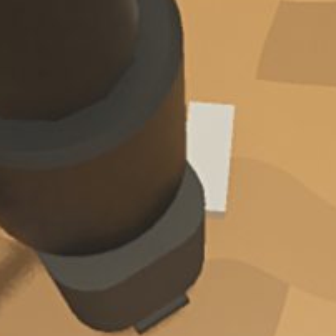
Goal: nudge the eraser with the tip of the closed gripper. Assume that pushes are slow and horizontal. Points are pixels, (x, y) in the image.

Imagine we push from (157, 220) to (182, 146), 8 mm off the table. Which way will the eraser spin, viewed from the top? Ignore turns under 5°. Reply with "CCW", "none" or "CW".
none
